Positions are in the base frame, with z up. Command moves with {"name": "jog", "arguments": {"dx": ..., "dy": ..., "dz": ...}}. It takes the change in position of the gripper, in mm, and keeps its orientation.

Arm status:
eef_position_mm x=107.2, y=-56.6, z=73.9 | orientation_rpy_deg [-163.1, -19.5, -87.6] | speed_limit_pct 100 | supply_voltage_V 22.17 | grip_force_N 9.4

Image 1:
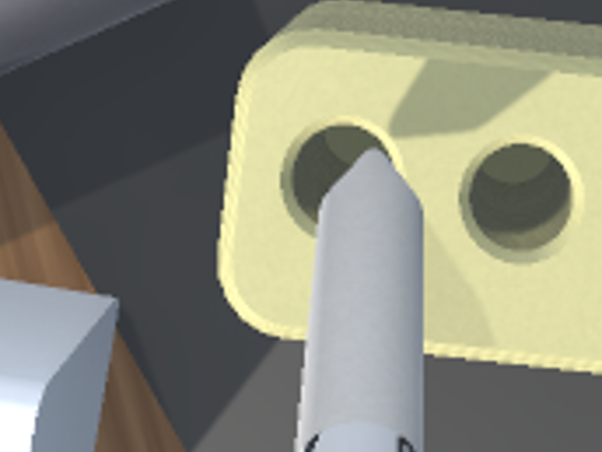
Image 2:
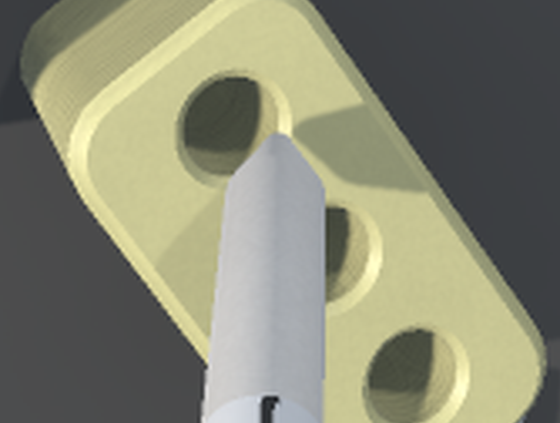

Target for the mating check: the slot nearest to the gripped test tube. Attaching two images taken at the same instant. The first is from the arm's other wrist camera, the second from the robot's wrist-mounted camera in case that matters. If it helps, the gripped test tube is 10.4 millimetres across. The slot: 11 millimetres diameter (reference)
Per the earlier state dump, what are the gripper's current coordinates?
x=107.2, y=-56.6, z=73.9
